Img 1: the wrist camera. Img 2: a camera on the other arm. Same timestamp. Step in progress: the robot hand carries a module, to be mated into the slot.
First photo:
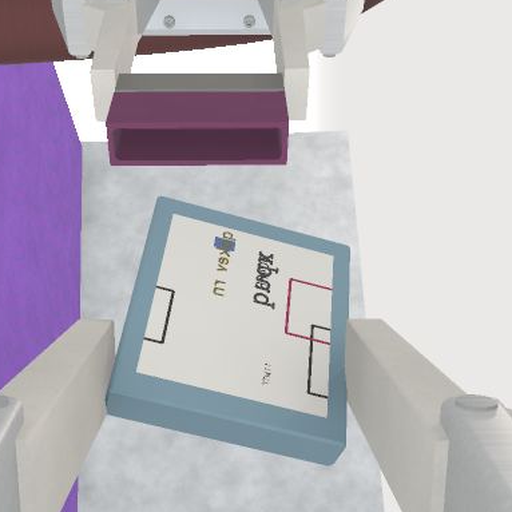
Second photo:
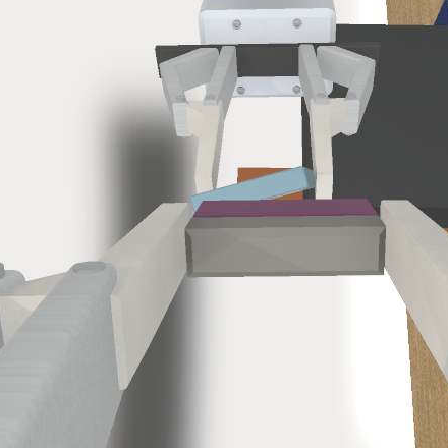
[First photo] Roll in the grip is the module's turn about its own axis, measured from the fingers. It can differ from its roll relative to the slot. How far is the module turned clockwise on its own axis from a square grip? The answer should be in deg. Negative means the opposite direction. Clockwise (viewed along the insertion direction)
+14
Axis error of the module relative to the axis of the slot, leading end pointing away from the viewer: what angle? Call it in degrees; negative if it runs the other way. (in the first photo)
-10
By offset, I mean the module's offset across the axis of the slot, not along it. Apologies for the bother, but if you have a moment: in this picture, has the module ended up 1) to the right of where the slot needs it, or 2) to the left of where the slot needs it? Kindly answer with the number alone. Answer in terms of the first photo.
1
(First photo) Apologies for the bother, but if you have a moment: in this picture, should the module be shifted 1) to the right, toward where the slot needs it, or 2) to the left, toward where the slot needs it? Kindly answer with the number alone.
2
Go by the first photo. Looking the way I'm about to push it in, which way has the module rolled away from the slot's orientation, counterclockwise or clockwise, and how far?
Clockwise, 15°.
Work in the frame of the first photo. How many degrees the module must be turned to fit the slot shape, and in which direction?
15° counterclockwise
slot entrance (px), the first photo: [197, 144]
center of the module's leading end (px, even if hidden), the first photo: [251, 233]
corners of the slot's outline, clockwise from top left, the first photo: [111, 128], [283, 127], [281, 159], [115, 160]
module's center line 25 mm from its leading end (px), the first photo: [239, 317]
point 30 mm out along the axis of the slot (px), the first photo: [194, 202]
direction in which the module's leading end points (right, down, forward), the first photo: [0.12, -0.78, 0.62]
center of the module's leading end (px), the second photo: [248, 191]
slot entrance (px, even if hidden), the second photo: [284, 219]
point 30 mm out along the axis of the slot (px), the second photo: [284, 199]
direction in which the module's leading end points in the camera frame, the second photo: [-0.13, 0.10, -0.99]
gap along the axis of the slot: 43.9 mm
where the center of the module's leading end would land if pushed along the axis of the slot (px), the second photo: [240, 219]
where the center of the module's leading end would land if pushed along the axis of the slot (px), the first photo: [247, 143]
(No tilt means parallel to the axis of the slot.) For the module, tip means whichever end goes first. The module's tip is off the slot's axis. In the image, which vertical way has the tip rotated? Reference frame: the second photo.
Up
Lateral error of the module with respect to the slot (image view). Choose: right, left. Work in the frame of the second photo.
Left
